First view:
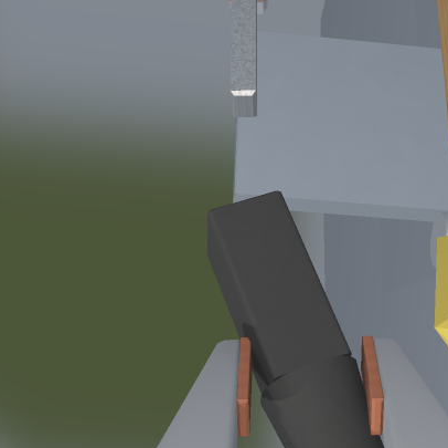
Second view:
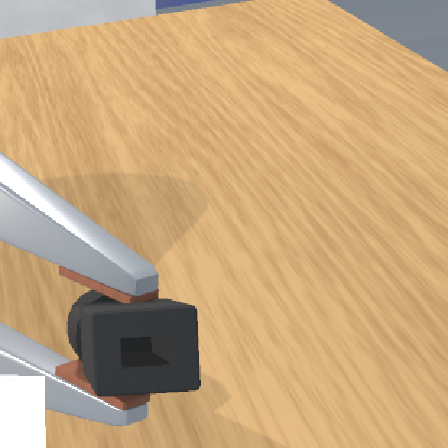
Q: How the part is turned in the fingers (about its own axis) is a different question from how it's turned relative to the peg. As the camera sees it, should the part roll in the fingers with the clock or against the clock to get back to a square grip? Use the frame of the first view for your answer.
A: against the clock
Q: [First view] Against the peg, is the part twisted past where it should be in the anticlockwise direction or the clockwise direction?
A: clockwise
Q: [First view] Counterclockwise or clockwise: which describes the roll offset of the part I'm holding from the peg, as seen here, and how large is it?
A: Clockwise, 5°.
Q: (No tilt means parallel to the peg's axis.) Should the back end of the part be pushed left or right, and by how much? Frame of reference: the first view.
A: Left, 20°
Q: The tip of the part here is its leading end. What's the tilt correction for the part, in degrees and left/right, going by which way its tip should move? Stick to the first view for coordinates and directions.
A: 20° right
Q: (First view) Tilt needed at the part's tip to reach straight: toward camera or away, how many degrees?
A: Toward, 2°
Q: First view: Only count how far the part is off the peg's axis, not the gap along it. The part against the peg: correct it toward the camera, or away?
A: toward the camera
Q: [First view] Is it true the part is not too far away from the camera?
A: No
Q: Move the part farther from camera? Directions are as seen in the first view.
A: No
